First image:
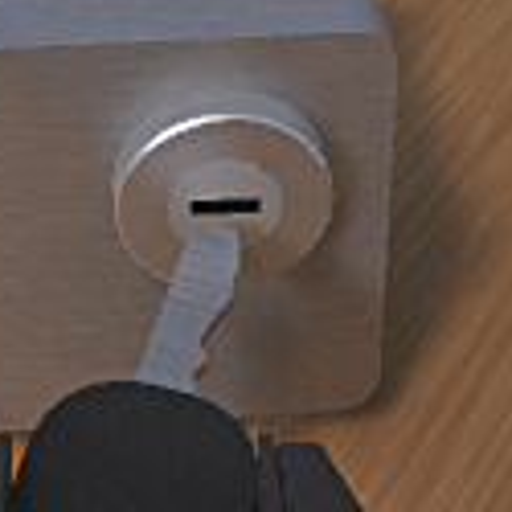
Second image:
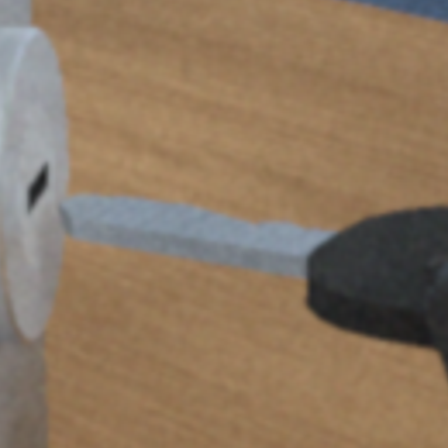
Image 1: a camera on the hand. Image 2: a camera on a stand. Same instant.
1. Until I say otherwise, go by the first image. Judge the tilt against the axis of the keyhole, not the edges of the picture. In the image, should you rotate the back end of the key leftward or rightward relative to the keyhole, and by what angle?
Rightward, 21°
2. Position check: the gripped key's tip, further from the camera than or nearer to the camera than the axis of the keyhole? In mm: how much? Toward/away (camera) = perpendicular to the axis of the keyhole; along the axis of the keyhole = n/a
Further, 2 mm
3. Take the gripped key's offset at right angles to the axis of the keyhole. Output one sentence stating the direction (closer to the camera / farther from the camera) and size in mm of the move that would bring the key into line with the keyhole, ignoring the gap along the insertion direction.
Move it 2 mm closer to the camera.
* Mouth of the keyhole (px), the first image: [225, 206]
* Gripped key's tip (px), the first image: [226, 234]
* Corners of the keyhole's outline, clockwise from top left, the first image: [190, 200], [259, 197], [259, 212], [190, 216]
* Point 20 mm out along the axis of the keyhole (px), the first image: [246, 338]
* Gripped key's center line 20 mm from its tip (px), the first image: [181, 364]
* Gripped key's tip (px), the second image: [66, 209]
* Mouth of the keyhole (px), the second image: [37, 187]
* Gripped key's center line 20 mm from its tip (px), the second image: [278, 244]
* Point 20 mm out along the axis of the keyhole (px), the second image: [276, 192]
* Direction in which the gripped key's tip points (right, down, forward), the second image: [-0.80, -0.19, 0.56]
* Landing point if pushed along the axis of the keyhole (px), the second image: [38, 208]
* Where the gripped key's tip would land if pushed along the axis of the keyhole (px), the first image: [224, 219]
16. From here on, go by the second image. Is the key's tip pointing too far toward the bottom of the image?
No
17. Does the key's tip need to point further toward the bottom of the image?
Yes
